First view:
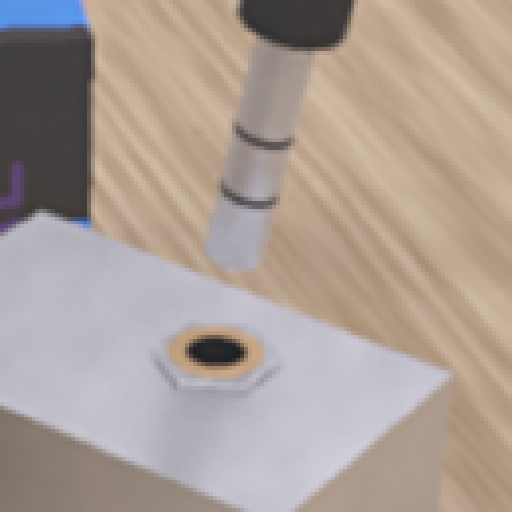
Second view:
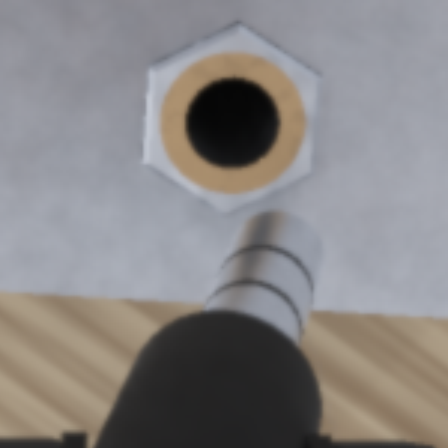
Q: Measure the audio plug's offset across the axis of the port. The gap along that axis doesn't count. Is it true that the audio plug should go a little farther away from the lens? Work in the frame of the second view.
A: No

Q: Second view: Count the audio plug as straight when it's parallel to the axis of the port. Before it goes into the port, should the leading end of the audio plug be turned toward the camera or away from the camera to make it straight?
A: toward

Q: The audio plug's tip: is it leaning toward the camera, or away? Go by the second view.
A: away

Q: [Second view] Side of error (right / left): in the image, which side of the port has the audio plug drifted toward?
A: Right

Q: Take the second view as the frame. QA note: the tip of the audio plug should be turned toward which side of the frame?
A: Left

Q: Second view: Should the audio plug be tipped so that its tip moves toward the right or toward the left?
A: Its tip should move toward the left.
